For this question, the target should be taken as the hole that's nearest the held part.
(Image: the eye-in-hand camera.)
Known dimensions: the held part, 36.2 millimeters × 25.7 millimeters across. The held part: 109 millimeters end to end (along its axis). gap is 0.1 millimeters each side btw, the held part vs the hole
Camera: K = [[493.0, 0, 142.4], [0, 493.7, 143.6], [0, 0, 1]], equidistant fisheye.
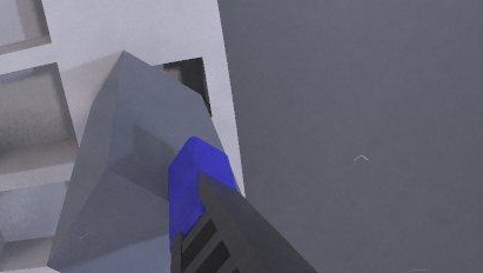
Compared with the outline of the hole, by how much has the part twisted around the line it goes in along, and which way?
Clockwise, 42°.

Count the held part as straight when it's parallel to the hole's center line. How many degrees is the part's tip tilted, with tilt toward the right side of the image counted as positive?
-2°

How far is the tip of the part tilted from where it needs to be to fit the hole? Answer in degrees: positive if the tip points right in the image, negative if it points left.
-2°

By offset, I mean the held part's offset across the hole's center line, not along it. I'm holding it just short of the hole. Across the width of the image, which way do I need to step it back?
To the right.

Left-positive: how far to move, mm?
-6.6 mm

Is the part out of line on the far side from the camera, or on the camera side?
On the far side from the camera, 1.3 mm.

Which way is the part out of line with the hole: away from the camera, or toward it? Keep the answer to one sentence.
It is out of line away from the camera.

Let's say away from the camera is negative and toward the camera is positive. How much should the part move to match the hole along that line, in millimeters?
+1.3 mm
